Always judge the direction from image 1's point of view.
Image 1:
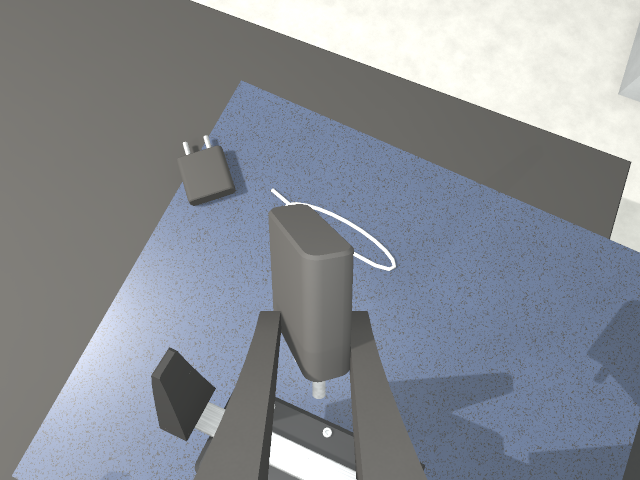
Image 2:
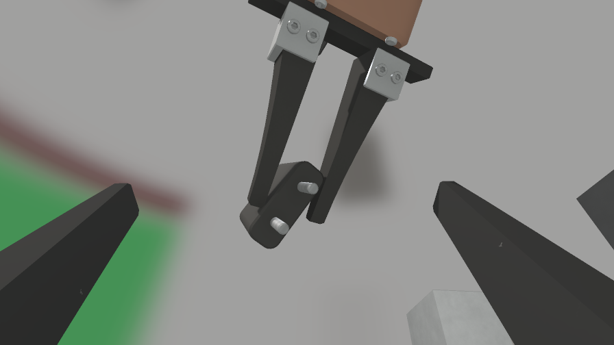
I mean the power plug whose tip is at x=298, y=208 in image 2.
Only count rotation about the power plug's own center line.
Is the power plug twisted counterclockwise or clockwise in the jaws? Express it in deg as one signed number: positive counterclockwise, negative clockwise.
+21
